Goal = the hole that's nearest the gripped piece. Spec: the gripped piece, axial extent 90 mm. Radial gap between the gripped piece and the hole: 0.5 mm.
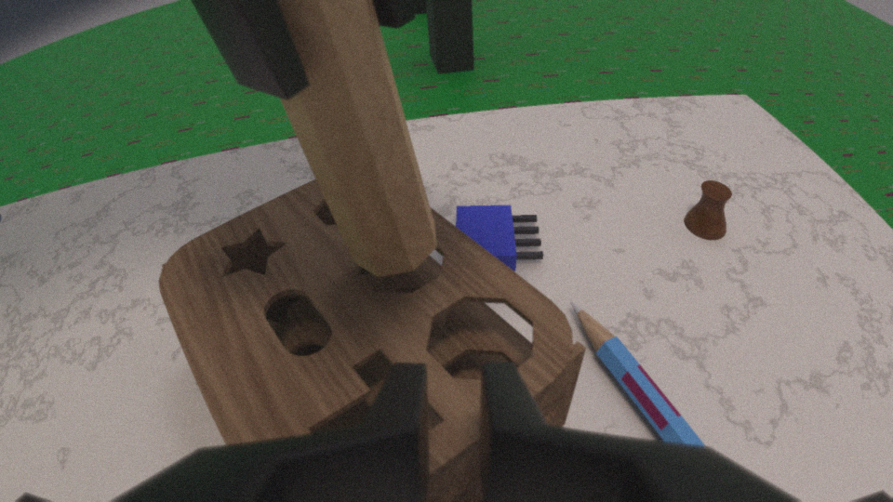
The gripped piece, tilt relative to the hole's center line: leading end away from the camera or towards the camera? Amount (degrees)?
4.0° away
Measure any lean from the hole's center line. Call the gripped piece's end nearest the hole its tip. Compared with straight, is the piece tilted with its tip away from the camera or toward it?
It's tilted with its tip away from the camera.
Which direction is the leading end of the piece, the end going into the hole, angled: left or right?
right
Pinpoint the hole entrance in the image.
[400, 262]
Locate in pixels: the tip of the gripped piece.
[396, 245]
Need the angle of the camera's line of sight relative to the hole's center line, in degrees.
46.6
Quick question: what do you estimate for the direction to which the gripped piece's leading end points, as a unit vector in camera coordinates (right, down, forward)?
[0.18, 0.66, 0.73]
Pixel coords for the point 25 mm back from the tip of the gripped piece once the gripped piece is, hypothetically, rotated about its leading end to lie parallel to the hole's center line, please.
[384, 170]
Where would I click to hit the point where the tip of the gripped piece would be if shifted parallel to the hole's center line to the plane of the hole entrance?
[399, 265]
